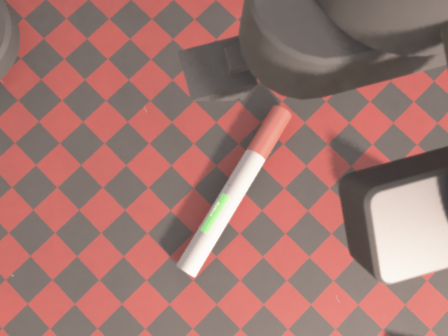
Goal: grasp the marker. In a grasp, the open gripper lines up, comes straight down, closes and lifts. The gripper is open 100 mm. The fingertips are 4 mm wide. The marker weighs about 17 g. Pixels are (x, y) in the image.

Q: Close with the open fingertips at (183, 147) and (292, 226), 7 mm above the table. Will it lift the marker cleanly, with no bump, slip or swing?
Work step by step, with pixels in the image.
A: Way in: clear.
The fingers overlap it by 9 mm from their tips.
Width at the pads: 16 mm
Once gripped, the pads press on it about 5° from head-on.
Weight: about 17 g
Center of mass: (235, 188), 2 mm horizontally from the middle of where it's gripped
The pads can hold that.
Answer: Yes
